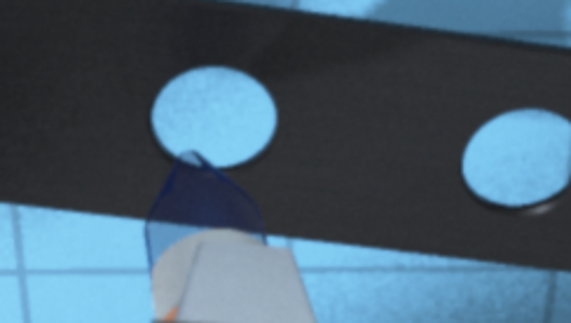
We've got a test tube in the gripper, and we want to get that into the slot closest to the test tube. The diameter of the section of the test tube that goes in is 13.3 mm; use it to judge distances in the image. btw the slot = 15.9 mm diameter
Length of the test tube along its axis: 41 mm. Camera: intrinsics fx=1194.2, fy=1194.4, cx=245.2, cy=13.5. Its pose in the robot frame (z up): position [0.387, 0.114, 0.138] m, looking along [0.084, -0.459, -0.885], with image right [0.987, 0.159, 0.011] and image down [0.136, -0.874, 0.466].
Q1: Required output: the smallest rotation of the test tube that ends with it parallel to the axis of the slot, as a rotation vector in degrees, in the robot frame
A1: [-3, -9, 0]
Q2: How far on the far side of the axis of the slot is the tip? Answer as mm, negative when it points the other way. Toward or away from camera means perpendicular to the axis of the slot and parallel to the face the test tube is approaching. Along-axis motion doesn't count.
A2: -0.5
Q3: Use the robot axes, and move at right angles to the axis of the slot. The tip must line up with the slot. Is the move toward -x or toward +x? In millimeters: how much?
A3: +x, 2.9 mm
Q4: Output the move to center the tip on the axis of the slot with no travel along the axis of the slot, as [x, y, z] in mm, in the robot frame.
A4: [2.9, -0.2, 0.0]
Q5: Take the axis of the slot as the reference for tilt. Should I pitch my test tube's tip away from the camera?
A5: Yes.
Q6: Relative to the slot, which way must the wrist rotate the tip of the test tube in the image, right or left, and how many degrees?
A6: Right, 9 degrees
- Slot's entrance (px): (214, 123)
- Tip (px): (189, 160)
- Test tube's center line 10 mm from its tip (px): (200, 215)
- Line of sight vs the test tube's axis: 39 deg
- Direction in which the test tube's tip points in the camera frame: [-0.17, -0.52, 0.84]
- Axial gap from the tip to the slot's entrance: 9.2 mm
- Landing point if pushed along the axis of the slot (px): (191, 119)
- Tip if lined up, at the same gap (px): (213, 165)
